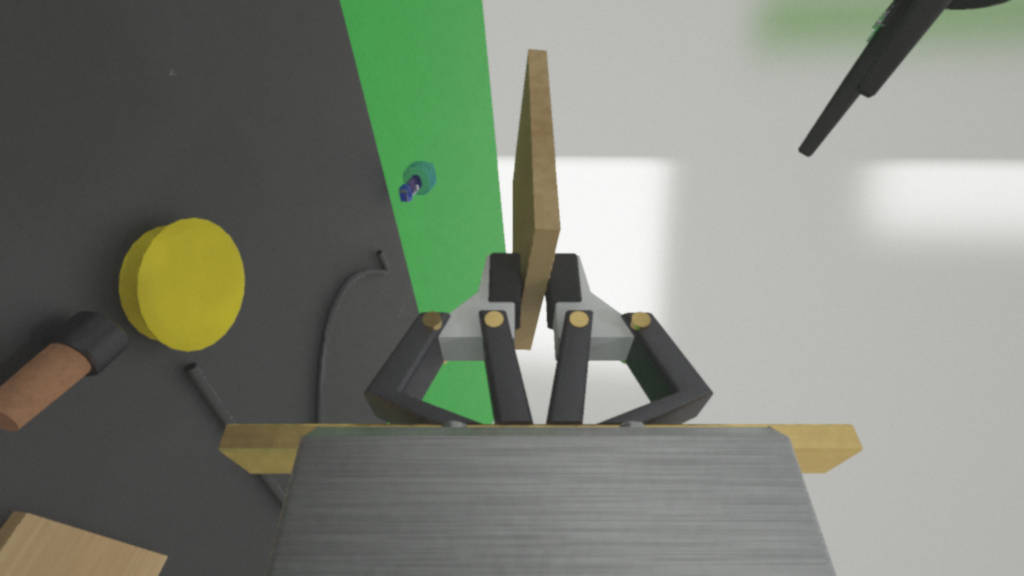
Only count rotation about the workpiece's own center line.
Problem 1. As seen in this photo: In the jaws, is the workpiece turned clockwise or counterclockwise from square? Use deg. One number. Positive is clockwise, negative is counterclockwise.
5
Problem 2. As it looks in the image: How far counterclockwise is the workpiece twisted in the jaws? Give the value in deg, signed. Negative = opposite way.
-5
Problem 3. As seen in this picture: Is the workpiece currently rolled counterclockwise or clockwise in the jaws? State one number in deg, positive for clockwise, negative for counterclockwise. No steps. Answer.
5
